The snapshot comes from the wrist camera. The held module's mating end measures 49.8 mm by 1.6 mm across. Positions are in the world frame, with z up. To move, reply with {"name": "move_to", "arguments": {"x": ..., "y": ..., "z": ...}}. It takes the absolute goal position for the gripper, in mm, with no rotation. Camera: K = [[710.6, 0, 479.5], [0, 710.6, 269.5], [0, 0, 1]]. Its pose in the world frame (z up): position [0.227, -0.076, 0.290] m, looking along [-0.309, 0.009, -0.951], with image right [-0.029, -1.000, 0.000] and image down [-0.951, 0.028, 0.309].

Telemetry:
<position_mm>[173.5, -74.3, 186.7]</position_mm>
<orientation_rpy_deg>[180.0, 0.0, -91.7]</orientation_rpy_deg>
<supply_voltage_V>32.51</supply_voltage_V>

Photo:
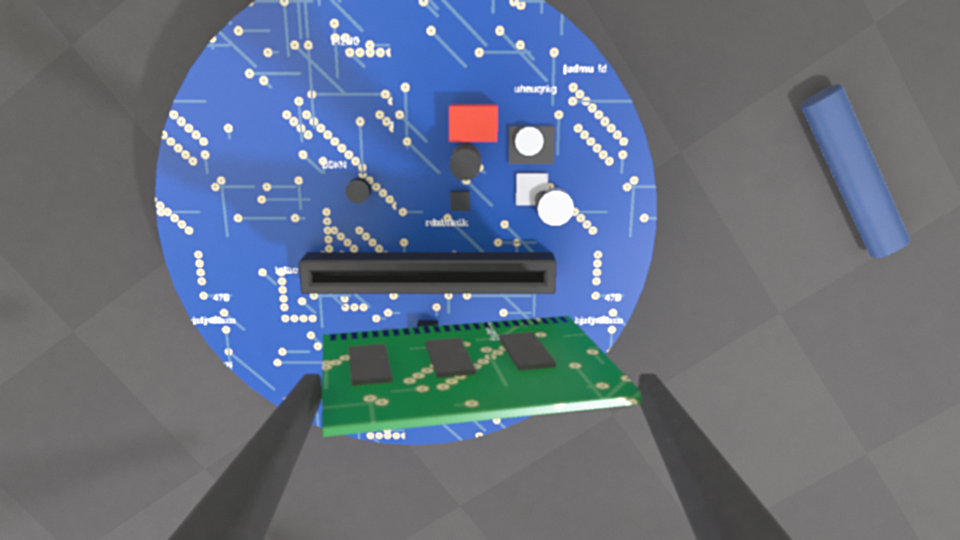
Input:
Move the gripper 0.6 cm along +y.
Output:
{"name": "move_to", "arguments": {"x": 173.5, "y": -68.3, "z": 186.7}}

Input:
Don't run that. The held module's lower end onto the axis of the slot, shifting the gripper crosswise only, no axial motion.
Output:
{"name": "move_to", "arguments": {"x": 179.3, "y": -69.2, "z": 186.7}}
